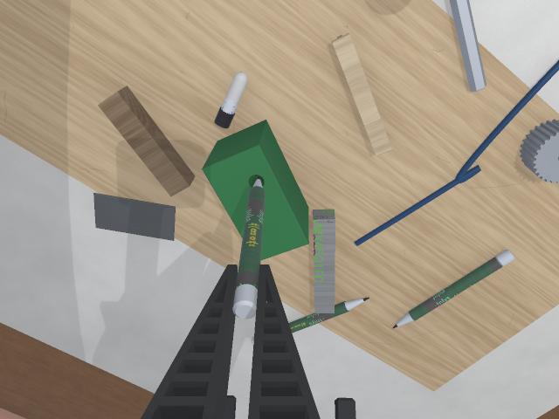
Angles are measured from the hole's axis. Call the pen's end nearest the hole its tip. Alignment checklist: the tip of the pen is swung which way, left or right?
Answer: left

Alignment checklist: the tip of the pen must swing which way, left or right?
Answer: right

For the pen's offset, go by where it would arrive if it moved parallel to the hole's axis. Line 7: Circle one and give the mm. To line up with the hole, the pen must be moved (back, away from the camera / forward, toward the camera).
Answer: Back, away from the camera, 3 mm

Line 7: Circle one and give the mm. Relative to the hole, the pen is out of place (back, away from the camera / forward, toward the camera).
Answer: Forward, toward the camera, 3 mm
